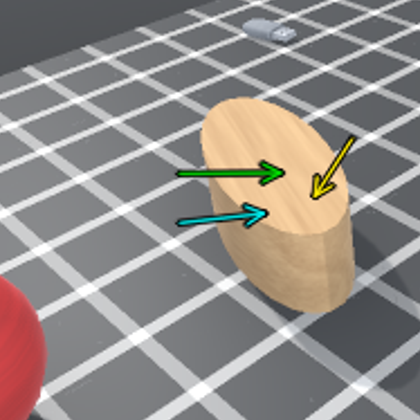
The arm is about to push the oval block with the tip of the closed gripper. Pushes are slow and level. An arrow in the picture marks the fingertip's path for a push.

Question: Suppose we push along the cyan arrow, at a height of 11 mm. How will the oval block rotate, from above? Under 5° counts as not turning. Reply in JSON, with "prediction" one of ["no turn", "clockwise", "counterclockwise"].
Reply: {"prediction": "no turn"}
